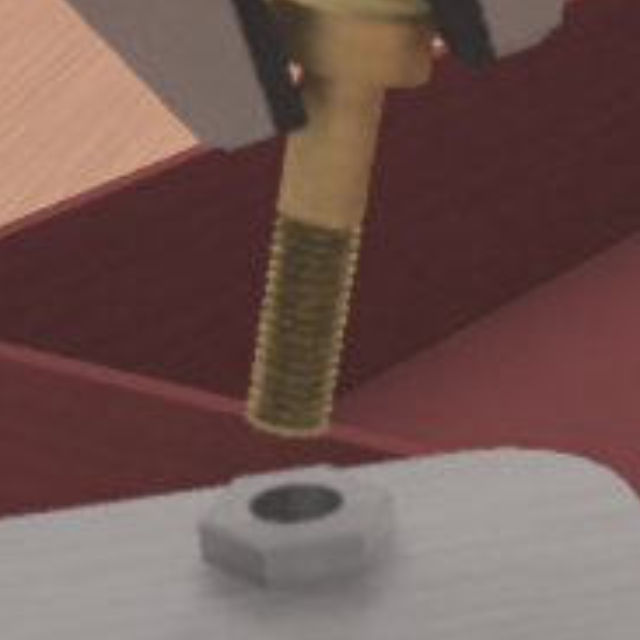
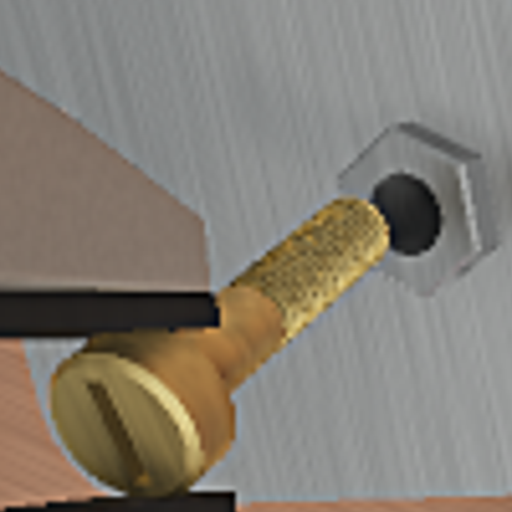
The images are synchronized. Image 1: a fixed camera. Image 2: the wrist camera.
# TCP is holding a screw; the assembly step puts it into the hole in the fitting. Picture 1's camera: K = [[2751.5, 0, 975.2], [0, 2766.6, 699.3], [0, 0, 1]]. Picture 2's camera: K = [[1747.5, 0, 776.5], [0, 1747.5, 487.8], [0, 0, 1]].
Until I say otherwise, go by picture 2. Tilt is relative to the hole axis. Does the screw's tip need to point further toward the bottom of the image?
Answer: Yes
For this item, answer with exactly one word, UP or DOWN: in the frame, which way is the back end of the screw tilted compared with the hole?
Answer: DOWN
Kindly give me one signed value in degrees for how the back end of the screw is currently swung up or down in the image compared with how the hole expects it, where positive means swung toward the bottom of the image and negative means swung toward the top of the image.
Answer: +14°
